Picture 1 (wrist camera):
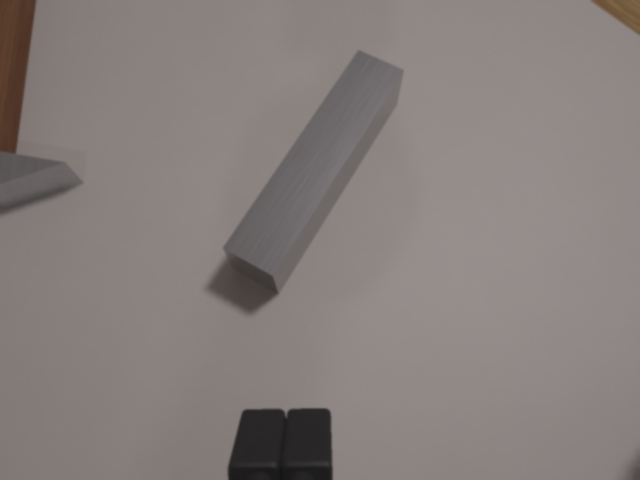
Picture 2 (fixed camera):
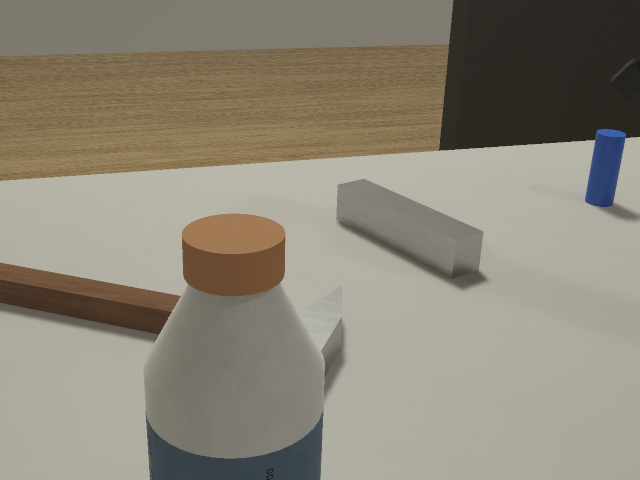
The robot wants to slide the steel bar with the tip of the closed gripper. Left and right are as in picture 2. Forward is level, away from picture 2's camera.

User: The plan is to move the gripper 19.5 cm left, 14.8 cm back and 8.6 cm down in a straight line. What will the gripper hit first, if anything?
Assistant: Nothing
